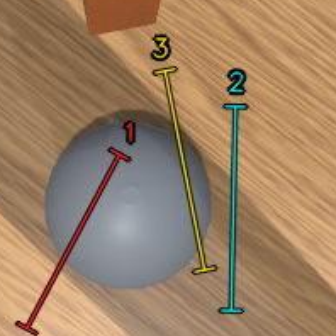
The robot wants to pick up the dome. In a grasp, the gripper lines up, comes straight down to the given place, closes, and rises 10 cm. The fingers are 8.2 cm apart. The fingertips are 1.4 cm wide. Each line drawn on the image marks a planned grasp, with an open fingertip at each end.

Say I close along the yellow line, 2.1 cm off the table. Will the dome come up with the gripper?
No
